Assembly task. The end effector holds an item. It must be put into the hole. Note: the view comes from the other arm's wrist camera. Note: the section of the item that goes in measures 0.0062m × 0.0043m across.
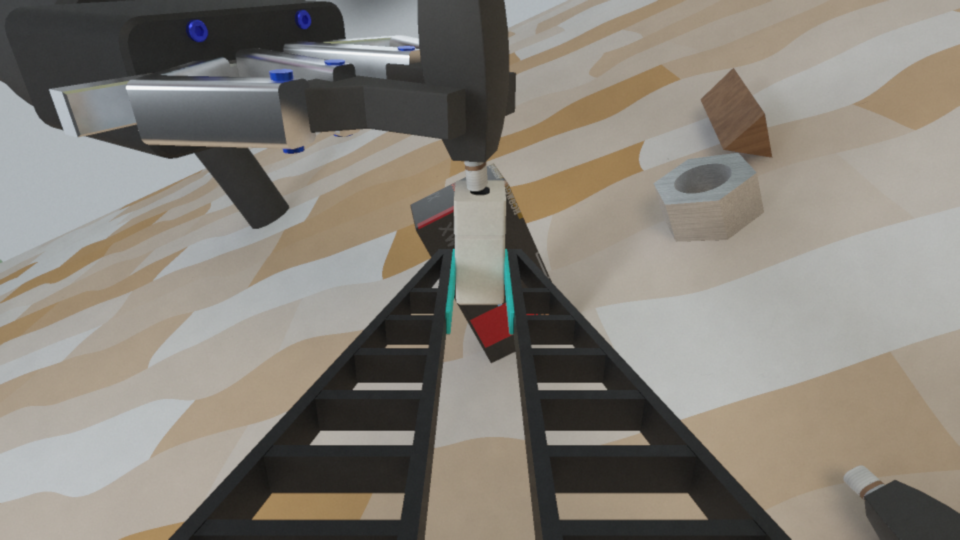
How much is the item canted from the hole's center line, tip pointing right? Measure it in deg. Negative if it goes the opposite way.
+5

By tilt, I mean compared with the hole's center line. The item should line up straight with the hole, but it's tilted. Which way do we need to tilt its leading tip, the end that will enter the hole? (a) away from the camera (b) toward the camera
b

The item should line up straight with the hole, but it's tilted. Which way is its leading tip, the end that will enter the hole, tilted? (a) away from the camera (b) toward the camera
a

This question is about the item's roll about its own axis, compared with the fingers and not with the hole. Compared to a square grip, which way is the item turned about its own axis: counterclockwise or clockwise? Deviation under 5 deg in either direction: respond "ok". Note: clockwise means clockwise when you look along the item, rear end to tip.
counterclockwise

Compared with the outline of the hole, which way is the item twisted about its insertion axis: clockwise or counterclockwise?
It's twisted clockwise.

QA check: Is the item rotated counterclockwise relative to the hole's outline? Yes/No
No

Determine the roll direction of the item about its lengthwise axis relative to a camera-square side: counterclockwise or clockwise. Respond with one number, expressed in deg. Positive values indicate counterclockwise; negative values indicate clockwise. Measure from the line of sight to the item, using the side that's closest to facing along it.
-24

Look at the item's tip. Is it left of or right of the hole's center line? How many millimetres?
0.6 mm left

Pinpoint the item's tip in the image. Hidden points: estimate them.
(477, 186)

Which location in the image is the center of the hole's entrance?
(479, 190)

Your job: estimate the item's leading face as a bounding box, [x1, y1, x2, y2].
[467, 181, 487, 191]

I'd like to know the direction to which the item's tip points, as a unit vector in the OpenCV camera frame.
[0.08, 0.86, 0.51]

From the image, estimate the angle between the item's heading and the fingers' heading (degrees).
87

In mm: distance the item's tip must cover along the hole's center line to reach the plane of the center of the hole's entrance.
1.0 mm

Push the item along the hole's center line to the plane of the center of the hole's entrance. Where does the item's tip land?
(477, 190)

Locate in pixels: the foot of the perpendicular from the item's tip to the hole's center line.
(479, 186)

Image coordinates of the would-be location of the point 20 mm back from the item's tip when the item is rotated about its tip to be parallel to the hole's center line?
(477, 101)
